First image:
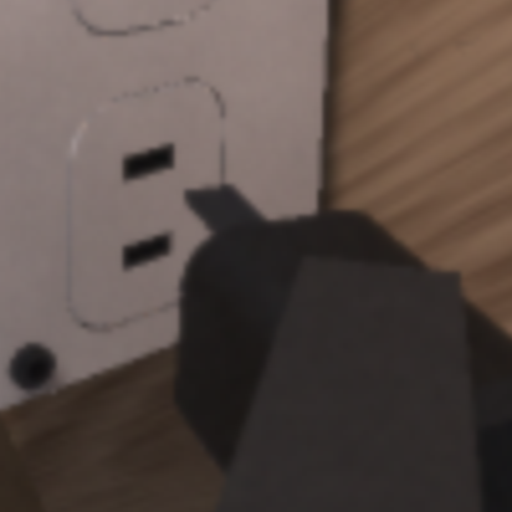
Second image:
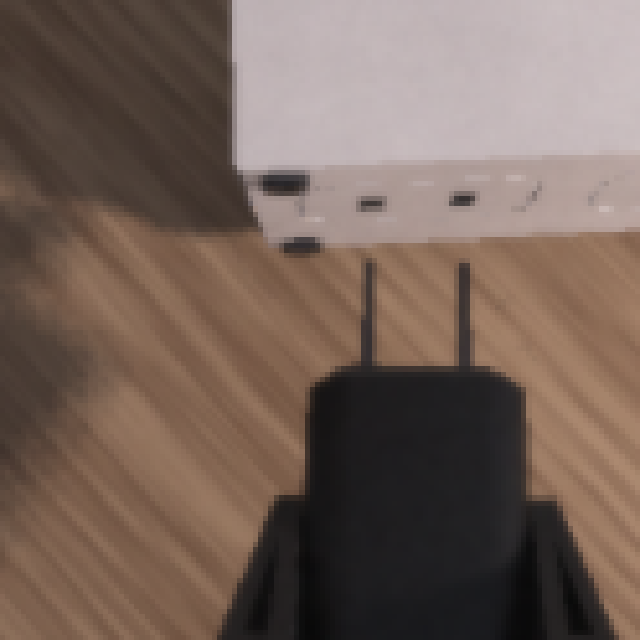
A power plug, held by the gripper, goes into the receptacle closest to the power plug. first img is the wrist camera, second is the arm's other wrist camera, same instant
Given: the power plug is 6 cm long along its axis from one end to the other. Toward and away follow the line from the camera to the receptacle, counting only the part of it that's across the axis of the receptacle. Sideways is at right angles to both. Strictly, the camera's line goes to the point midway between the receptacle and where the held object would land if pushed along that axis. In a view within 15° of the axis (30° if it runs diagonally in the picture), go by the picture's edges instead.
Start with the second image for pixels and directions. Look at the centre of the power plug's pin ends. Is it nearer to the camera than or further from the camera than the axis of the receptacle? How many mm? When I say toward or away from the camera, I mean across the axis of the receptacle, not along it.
0 mm

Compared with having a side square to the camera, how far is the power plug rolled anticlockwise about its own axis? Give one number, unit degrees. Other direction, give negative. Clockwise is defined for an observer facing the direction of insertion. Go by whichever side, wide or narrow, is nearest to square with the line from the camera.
-1

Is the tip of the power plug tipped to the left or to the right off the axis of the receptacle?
right

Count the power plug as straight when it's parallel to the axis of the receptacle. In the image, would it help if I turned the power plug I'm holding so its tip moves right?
No

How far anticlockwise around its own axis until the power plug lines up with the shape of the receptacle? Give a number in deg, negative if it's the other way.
0

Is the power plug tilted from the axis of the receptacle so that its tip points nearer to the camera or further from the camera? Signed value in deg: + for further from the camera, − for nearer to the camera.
20

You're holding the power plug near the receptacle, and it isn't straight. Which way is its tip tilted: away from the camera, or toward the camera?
away

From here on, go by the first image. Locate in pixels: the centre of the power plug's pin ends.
(203, 235)

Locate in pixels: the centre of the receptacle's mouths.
(148, 207)

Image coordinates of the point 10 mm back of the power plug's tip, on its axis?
(237, 274)

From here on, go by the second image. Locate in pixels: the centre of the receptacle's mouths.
(417, 201)

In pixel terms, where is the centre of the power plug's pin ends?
(416, 271)

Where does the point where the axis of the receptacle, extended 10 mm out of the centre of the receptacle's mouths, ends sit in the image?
(421, 273)

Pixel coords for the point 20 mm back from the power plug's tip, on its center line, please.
(415, 406)

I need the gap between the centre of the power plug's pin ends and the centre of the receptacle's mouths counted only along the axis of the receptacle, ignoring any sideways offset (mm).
10

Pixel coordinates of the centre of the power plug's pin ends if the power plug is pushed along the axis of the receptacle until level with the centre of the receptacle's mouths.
(412, 202)

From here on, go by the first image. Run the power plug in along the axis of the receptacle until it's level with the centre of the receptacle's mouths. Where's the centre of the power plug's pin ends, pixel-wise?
(151, 210)
